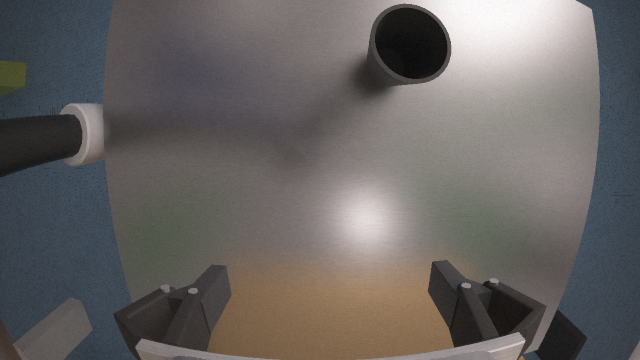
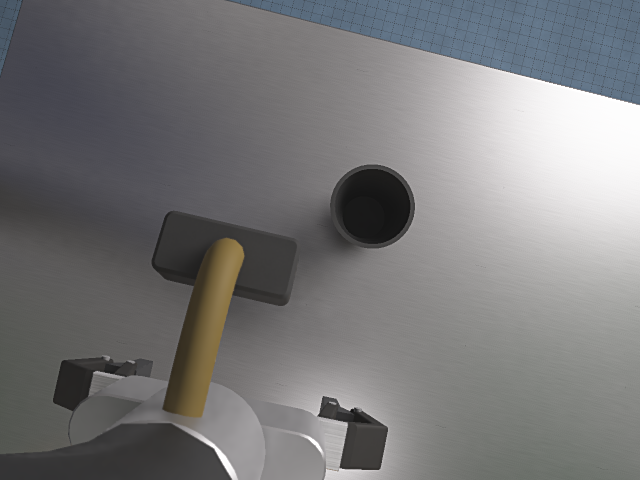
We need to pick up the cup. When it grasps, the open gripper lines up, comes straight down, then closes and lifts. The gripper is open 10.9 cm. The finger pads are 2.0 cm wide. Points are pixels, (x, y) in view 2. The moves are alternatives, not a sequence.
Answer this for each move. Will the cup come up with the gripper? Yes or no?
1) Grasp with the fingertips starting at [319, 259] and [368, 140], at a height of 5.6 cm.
Yes
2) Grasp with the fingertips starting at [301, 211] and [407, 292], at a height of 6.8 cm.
No
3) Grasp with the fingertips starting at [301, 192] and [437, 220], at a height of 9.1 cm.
Yes
